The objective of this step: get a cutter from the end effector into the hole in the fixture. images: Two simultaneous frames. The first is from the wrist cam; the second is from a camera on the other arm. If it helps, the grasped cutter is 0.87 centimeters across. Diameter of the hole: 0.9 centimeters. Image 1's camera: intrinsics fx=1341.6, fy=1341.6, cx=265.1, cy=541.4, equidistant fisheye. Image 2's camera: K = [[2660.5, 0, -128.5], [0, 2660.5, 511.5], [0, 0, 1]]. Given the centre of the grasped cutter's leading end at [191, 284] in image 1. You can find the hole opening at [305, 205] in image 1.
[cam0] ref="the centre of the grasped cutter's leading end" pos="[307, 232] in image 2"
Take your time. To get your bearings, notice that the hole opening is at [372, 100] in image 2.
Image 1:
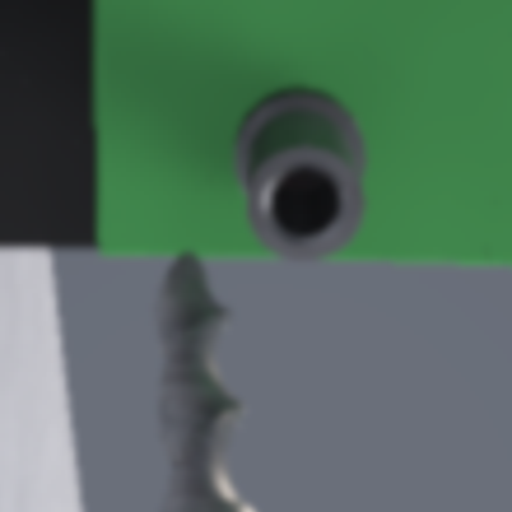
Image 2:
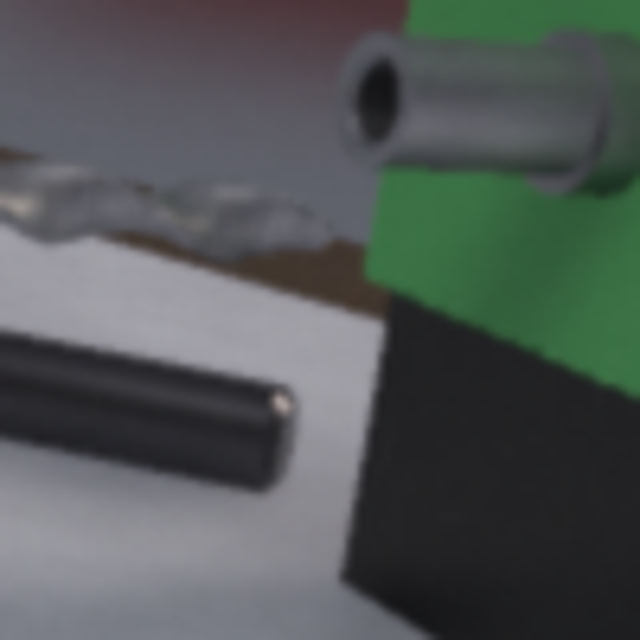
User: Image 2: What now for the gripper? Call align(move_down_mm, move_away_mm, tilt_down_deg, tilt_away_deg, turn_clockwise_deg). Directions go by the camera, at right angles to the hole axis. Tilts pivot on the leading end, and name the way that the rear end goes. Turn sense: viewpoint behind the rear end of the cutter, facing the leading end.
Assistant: align(-14.6, 4.8, 4, 6, 0)
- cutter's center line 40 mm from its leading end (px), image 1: [205, 454]
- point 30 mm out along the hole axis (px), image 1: [313, 279]
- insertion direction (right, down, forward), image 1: [0.00, -0.49, 0.87]
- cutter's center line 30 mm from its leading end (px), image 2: [76, 205]
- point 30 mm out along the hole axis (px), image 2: [134, 86]
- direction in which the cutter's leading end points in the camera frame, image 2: [0.87, 0.04, 0.50]
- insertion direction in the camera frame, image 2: [0.92, -0.01, 0.40]
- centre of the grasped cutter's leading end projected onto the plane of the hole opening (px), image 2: [387, 235]
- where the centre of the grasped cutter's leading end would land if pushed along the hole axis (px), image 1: [196, 258]

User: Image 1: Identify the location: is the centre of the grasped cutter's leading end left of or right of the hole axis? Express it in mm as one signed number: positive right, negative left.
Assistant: -13.4

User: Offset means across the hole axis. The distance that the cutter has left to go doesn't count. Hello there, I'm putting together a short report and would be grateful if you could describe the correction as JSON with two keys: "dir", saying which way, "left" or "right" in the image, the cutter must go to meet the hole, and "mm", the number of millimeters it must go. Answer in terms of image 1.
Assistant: {"dir": "right", "mm": 13.4}
